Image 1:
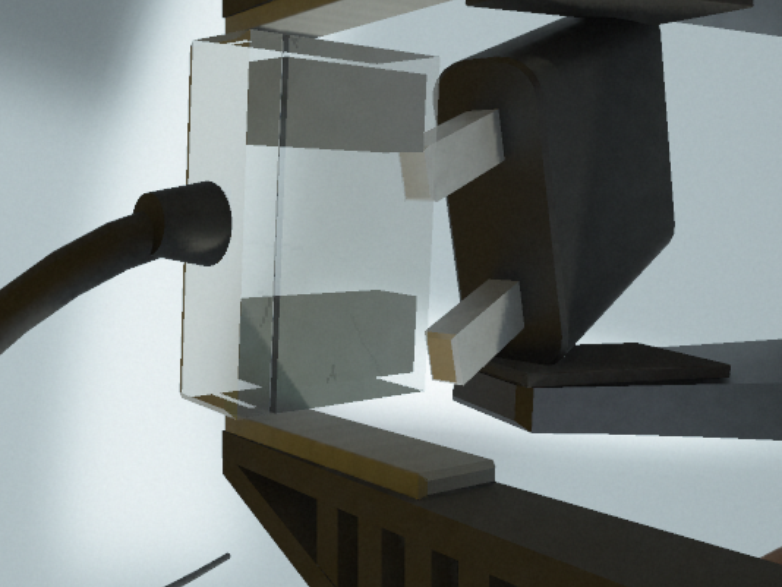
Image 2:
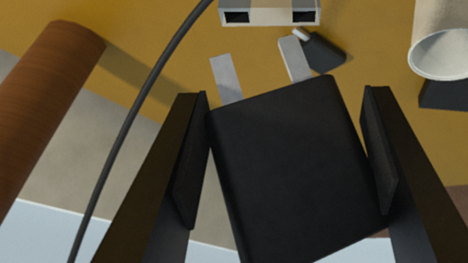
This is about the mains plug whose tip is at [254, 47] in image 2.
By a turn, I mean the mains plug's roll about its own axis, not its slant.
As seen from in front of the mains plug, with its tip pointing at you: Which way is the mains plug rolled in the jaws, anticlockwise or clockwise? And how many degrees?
Anticlockwise, 2.0°
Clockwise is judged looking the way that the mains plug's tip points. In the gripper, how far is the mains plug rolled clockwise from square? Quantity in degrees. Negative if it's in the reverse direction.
2.0
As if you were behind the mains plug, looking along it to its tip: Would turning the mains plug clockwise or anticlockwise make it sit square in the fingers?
Anticlockwise
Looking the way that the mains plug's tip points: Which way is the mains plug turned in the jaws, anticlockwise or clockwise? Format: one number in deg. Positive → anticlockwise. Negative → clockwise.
-2.0
